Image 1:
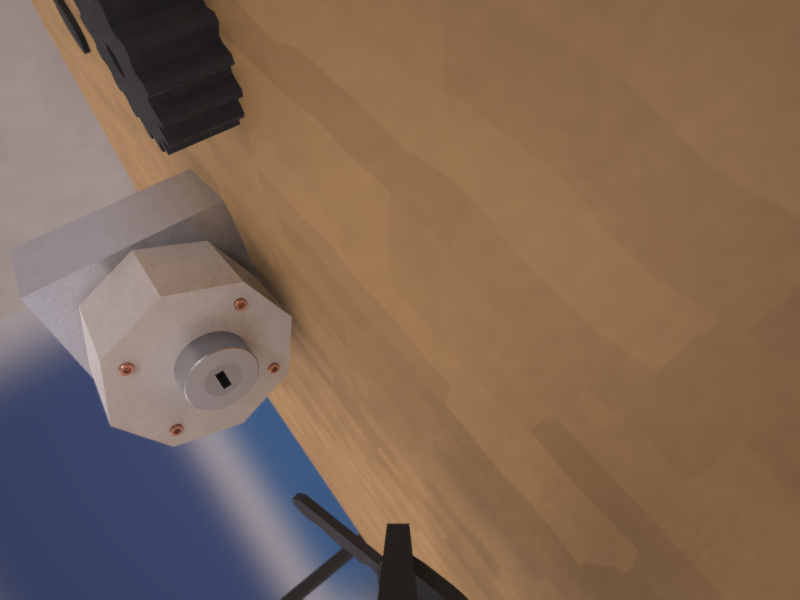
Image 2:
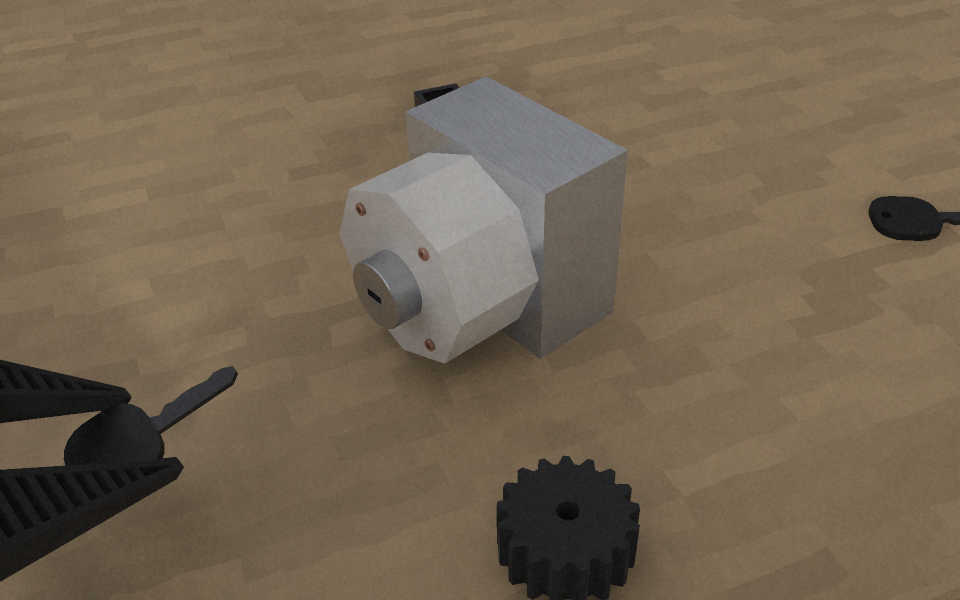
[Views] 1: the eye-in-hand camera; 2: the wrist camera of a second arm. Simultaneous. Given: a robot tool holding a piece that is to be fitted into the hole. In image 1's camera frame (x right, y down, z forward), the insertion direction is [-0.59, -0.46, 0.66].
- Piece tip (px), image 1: (295,497)
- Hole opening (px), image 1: (223,379)
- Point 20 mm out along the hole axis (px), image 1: (247,417)
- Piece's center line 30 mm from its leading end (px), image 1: (386,572)
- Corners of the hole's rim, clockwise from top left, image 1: (214,375), (223,370), (231,384), (223,389)
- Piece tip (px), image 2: (235,369)
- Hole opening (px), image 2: (374,296)
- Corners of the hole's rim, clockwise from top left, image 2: (367,287), (381,298), (381,305), (368,294)
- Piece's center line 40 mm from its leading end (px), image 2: (120,447)
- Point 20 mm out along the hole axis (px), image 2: (324,323)
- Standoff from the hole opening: 52.6 mm
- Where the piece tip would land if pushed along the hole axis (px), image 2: (374,294)
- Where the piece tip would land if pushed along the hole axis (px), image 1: (221,380)
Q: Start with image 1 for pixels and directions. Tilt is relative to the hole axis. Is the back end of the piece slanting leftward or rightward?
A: It slants rightward.
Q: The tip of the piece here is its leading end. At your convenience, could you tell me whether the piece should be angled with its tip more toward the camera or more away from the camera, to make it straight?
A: Away
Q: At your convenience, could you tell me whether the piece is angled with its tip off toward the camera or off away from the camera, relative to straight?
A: Toward
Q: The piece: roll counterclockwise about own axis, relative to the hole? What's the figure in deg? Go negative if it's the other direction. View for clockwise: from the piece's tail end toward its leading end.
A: -12
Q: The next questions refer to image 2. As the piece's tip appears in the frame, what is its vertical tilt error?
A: Tip tilted up
